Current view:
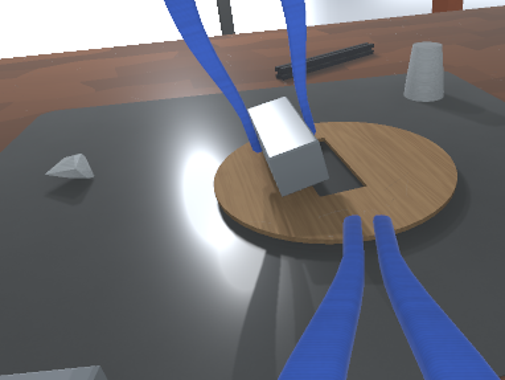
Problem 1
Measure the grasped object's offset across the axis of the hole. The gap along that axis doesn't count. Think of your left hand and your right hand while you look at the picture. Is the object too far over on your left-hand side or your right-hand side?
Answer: It's too far over on the left-hand side.
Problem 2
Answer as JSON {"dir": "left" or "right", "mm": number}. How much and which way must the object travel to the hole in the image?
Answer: {"dir": "right", "mm": 15.4}
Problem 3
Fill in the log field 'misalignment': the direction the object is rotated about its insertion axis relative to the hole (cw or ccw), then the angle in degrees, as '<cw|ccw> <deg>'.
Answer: cw 2
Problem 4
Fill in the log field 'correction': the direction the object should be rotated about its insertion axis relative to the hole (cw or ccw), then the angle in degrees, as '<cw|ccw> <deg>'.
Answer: ccw 2
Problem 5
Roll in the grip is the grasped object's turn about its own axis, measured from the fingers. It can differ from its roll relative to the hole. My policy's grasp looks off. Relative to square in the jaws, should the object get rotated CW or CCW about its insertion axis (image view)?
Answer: CW
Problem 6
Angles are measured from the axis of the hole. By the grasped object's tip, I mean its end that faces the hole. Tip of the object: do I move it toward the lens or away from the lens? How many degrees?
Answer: Toward the lens, 4°
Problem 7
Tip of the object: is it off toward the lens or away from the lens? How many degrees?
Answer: Away from the lens, 4°
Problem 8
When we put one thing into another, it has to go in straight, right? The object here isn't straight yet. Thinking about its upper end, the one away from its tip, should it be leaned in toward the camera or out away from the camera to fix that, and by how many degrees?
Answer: Out away from the camera, 4 degrees.
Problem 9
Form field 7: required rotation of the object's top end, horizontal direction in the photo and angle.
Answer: Right, 11°
